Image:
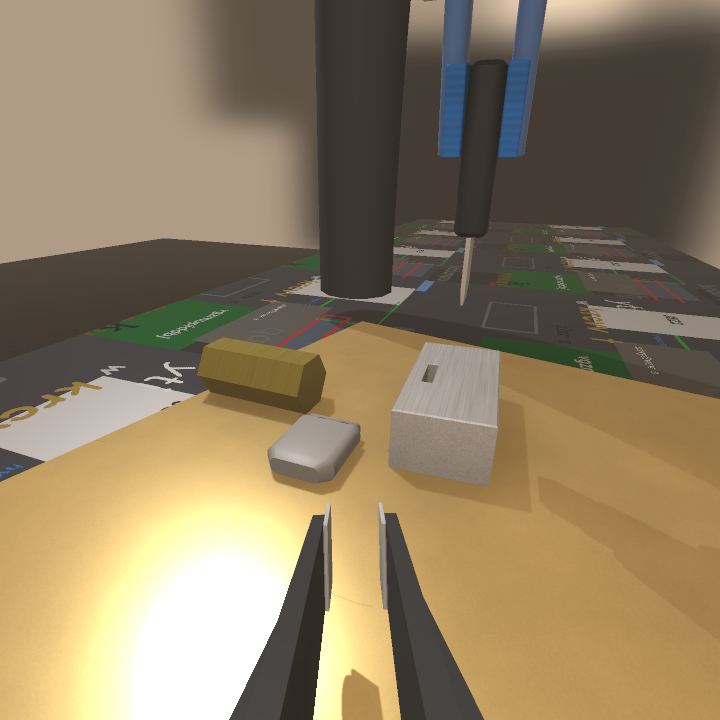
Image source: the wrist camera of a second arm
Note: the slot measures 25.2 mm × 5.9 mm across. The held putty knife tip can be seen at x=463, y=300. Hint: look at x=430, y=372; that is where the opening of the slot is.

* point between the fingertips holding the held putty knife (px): x=480, y=153
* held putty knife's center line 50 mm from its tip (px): x=475, y=191
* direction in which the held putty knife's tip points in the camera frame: [-0.02, 0.92, 0.40]
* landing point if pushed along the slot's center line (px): x=453, y=386
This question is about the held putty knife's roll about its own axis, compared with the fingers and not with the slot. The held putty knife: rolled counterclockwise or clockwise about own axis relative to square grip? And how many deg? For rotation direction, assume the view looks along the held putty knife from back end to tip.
0°
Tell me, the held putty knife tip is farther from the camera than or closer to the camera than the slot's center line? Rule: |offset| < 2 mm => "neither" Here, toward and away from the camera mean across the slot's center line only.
closer
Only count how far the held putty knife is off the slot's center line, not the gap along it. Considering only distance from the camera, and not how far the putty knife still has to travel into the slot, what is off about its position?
It is too close to the camera
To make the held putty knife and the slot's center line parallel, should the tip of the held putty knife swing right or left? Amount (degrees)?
0°
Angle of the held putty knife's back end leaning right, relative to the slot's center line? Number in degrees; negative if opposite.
0
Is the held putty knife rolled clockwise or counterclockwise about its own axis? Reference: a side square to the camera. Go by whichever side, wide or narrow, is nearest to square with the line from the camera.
clockwise
